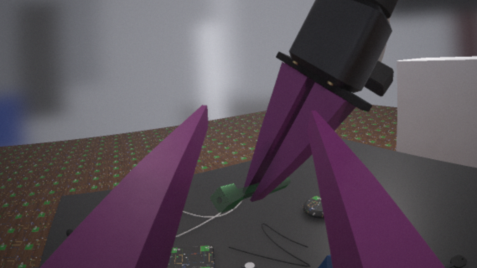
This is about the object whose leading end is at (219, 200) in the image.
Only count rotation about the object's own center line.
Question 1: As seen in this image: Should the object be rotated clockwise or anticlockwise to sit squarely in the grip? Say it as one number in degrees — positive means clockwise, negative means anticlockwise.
-11

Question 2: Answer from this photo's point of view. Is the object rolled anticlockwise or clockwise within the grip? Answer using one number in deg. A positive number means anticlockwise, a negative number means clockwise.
-11
